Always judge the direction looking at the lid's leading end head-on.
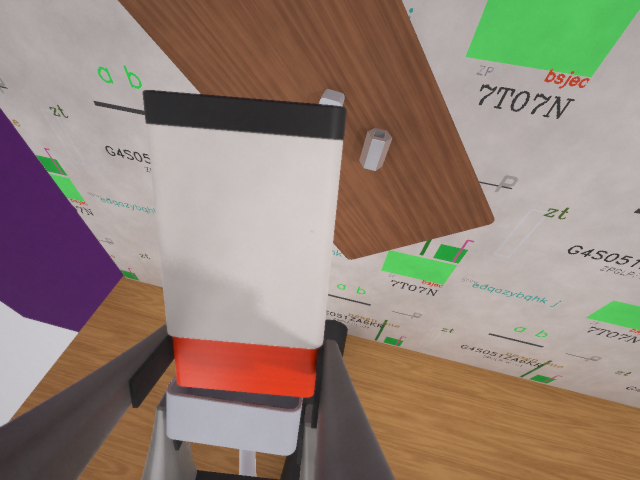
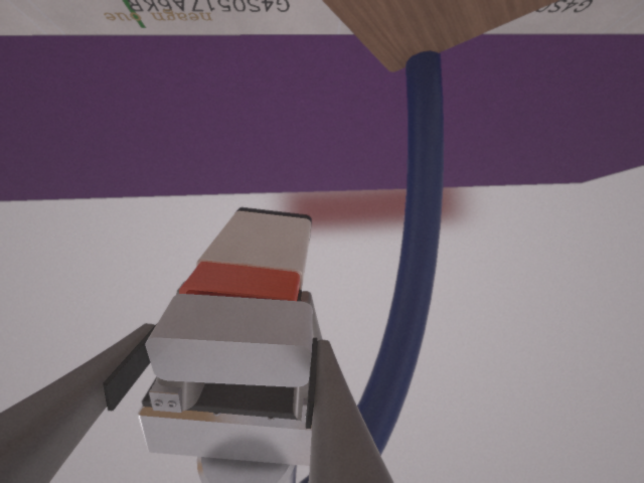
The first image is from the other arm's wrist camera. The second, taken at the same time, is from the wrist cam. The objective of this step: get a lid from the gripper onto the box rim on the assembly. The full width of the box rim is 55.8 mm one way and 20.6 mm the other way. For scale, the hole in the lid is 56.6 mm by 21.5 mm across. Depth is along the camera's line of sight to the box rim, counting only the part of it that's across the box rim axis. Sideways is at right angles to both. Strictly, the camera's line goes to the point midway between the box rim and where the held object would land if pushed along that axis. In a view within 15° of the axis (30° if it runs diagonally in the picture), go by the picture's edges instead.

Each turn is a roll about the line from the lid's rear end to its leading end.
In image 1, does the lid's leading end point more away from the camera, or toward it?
toward
